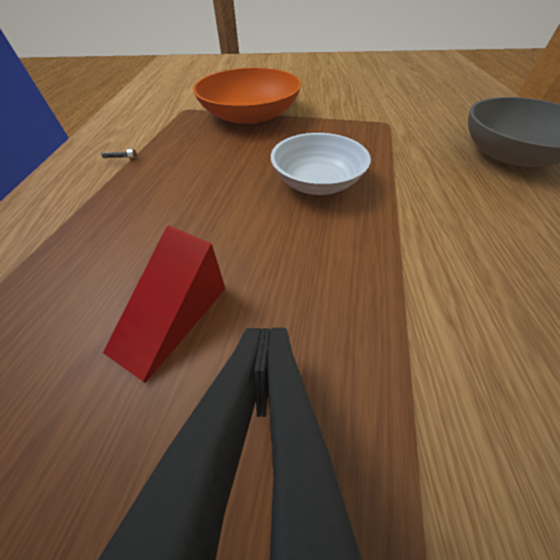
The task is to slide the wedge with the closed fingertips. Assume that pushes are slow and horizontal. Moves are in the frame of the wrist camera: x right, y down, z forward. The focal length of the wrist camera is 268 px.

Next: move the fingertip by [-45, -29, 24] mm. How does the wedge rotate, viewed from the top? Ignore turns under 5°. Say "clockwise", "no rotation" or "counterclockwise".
counterclockwise
